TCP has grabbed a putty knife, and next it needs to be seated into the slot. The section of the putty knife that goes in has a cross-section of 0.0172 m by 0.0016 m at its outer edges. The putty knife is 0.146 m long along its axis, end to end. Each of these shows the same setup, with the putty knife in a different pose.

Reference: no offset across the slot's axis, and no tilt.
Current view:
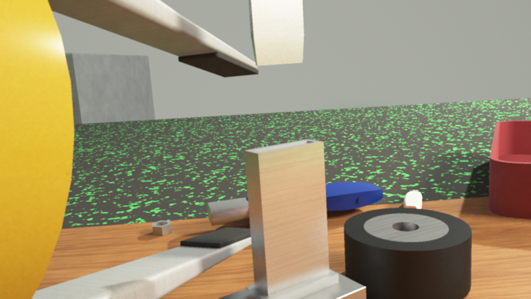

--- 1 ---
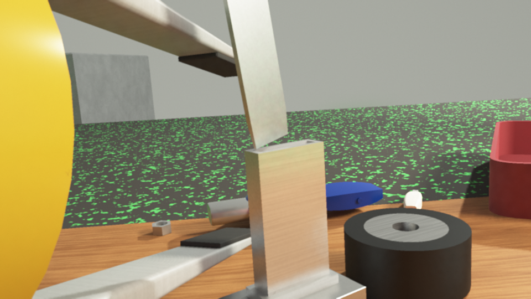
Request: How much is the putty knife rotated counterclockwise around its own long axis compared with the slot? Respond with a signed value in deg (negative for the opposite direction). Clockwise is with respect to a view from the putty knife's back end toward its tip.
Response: 19
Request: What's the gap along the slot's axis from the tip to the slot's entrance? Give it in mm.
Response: 1.6 mm

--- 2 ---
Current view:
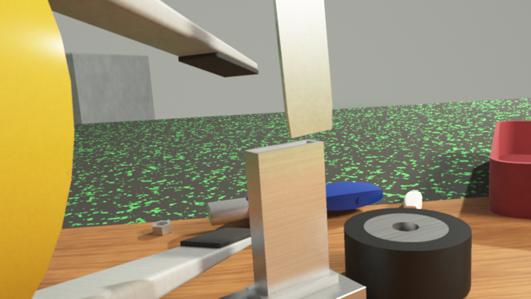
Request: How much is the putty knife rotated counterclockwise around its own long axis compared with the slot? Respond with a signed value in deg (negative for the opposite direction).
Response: 0
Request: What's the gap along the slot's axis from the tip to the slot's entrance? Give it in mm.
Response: 2.4 mm

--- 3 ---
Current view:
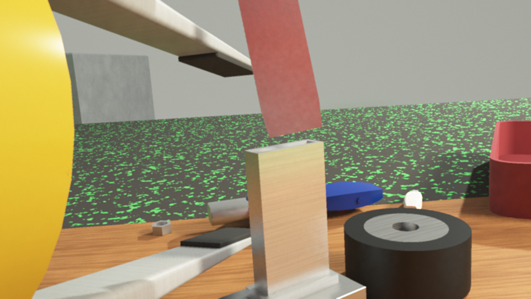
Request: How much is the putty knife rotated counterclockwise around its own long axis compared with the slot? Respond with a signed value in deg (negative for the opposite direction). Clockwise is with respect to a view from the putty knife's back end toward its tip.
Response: -29
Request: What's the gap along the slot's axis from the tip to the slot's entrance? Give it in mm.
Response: 4.1 mm
